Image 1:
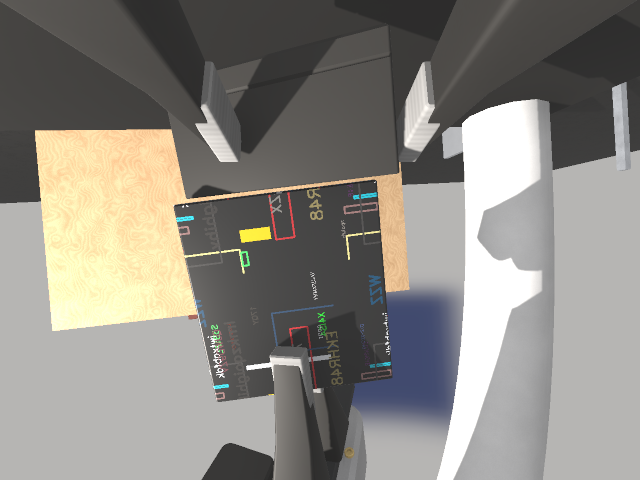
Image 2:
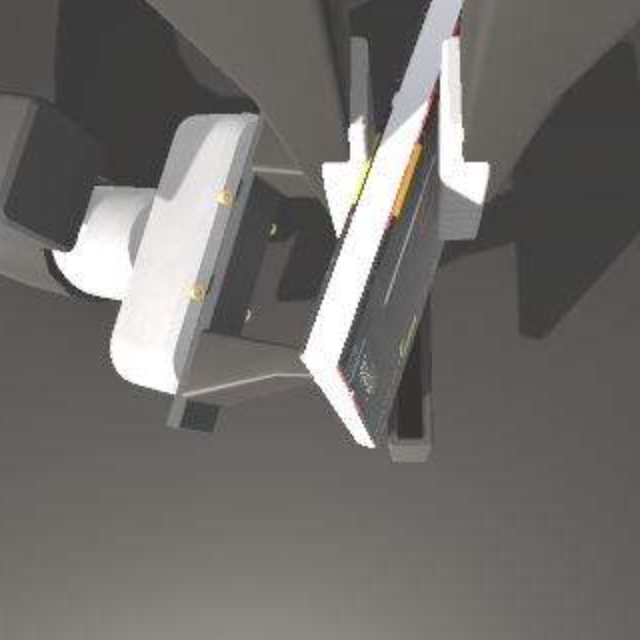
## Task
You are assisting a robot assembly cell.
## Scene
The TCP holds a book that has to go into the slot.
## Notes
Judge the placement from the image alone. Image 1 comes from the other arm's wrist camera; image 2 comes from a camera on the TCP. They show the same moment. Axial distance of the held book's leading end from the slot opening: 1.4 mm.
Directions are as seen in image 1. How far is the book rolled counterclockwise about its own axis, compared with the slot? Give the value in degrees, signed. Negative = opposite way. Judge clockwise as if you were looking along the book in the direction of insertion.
-18

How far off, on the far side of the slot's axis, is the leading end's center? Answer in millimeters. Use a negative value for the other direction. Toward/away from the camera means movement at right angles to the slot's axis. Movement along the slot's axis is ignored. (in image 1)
1

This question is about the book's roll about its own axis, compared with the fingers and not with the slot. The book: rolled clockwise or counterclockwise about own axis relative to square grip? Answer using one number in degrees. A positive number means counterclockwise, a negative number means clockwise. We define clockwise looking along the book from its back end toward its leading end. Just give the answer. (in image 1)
-18

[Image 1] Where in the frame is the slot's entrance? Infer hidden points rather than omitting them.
(286, 186)

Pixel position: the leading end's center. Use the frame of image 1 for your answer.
(276, 191)

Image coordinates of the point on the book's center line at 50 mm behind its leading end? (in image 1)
(295, 318)

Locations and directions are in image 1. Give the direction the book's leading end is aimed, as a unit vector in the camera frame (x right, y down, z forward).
[-0.12, -0.97, -0.20]

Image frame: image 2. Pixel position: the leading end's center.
(408, 317)

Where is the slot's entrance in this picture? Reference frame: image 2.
(409, 304)

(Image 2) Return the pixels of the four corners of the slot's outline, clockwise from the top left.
(395, 183), (421, 183), (425, 439), (396, 439)

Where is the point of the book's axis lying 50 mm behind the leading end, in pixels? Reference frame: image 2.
(408, 226)

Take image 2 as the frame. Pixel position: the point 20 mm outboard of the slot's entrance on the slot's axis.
(409, 274)

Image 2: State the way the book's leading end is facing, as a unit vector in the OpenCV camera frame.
[-0.01, 0.21, 0.98]

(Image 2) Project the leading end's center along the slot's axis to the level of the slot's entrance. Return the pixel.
(408, 319)

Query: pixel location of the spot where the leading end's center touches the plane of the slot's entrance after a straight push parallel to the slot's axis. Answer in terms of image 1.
(275, 188)

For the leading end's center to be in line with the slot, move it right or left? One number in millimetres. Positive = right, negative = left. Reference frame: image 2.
0
